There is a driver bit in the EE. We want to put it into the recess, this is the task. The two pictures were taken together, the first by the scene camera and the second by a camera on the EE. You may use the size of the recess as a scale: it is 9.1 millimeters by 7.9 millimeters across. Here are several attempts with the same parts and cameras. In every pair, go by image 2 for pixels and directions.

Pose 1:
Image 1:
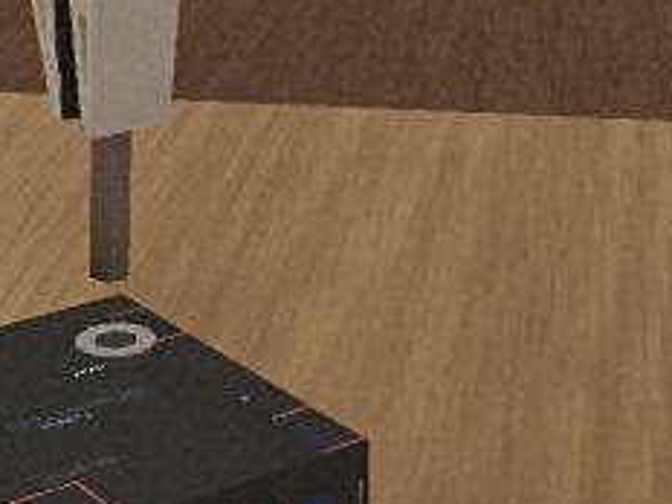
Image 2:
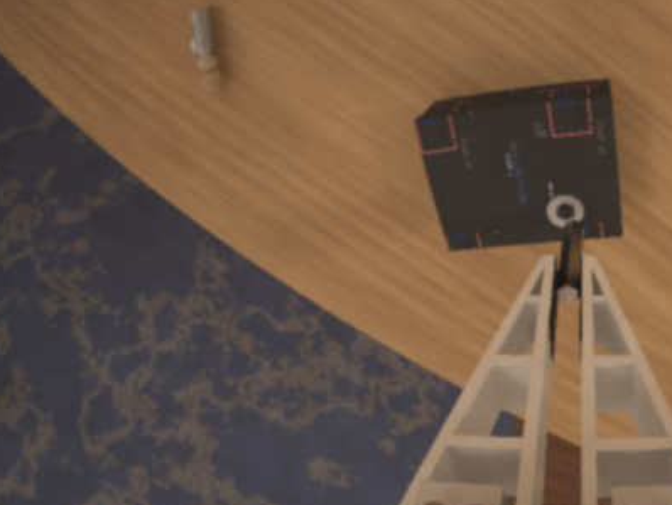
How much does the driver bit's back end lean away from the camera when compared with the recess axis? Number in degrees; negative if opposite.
2
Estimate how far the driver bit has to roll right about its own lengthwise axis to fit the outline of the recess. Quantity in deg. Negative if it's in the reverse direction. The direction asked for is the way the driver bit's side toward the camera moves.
-2
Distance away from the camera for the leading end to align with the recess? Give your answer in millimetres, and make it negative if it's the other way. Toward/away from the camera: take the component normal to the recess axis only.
-1
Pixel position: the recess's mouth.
[565, 211]
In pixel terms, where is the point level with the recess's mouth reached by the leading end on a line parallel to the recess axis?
[575, 214]

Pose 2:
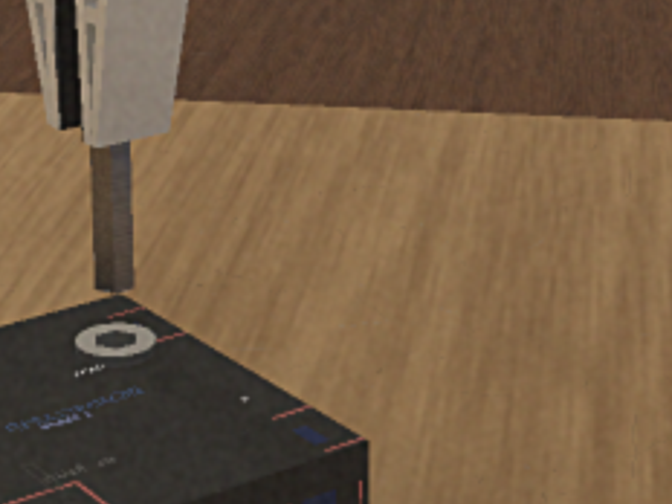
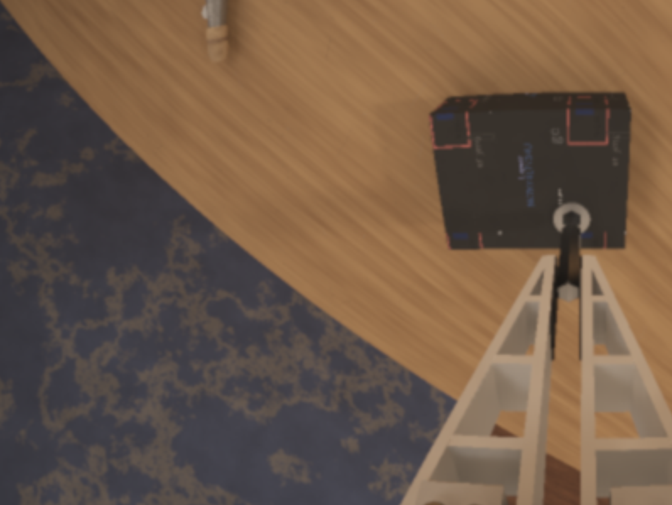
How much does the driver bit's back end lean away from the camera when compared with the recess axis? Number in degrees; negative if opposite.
0
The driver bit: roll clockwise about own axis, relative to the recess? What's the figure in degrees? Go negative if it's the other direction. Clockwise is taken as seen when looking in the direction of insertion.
0
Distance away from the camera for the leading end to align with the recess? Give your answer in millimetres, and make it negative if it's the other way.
0
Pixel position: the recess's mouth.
[571, 219]
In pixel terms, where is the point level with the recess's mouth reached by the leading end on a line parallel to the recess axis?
[571, 219]
